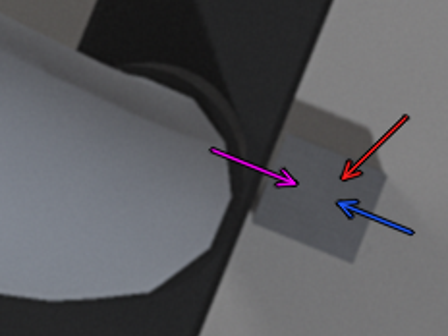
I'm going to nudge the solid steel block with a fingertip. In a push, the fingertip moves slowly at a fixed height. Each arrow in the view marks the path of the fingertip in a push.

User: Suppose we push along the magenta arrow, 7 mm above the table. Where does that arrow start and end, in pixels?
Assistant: From (212, 149) to (294, 183)

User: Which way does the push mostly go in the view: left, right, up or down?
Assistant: right

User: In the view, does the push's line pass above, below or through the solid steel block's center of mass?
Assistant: Through it

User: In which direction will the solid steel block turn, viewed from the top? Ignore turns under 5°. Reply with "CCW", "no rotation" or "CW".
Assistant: no rotation
